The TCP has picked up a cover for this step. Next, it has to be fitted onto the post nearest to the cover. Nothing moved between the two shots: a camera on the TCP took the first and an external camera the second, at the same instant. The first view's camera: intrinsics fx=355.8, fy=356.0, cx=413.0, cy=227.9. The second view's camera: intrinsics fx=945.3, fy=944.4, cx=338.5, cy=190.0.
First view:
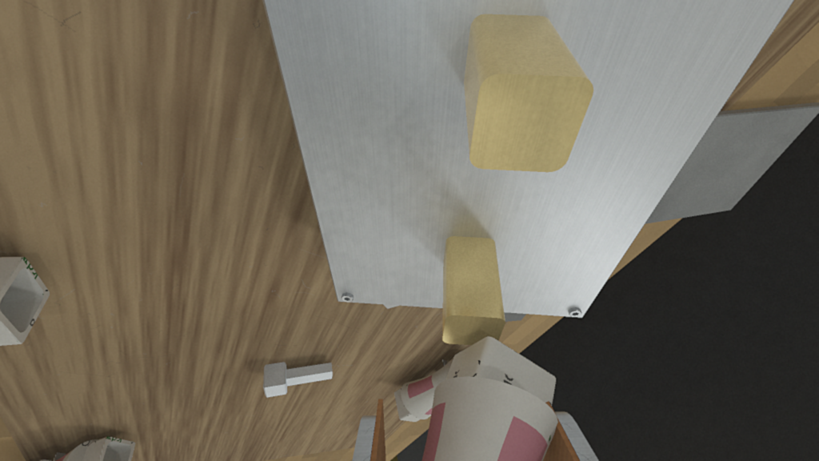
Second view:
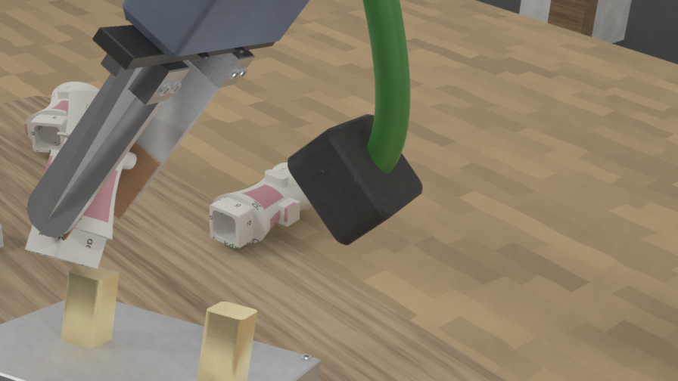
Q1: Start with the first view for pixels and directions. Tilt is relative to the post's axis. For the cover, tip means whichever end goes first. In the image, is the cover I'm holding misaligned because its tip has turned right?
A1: Yes
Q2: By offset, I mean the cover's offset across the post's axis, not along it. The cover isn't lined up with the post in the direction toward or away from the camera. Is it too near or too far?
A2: Too far
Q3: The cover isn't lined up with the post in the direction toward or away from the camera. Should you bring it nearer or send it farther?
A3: Nearer
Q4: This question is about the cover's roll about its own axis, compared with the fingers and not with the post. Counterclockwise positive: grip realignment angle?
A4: +23.6°
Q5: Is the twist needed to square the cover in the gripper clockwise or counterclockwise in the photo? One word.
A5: counterclockwise
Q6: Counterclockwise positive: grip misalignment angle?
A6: -23.6°
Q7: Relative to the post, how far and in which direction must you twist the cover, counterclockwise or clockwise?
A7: Twist it 21.9° counterclockwise.
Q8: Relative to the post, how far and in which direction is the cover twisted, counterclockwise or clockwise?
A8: It's twisted 21.9° clockwise.
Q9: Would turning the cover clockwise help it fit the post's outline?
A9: No.
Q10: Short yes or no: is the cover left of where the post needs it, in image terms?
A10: No
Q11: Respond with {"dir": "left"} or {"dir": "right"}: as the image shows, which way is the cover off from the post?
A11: {"dir": "right"}
